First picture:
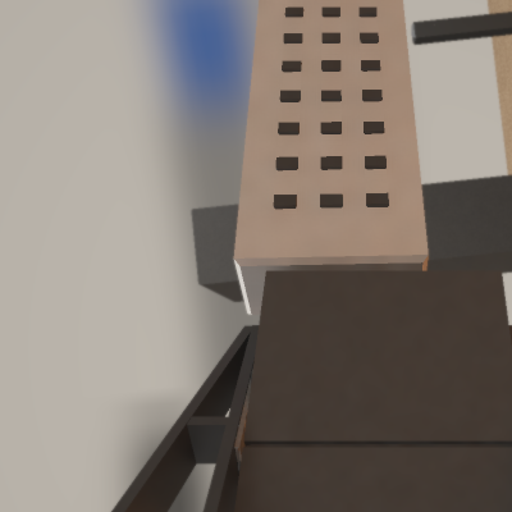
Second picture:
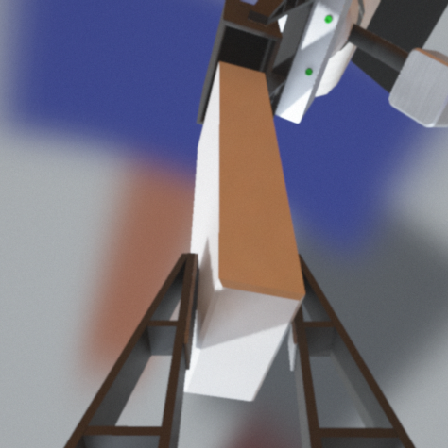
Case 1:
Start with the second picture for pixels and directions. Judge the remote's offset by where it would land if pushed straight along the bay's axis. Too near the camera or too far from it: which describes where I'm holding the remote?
Too far from it.

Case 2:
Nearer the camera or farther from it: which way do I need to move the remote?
Nearer the camera.

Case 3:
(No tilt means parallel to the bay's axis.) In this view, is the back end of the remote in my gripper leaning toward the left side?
No

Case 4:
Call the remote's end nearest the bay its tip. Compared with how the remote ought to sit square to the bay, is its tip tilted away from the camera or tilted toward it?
Toward it

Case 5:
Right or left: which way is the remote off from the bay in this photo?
It's off to the left.

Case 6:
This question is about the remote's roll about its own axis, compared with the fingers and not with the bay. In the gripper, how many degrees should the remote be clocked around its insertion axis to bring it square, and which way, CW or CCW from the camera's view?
15.2° CCW
